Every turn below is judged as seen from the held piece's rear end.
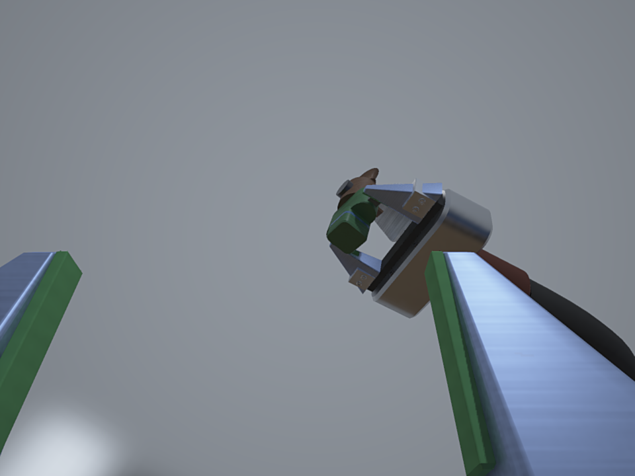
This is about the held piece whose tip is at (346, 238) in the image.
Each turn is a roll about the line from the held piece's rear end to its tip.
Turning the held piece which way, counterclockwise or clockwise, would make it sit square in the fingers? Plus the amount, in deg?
Clockwise, 13 degrees
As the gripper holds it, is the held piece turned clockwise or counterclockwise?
Counterclockwise
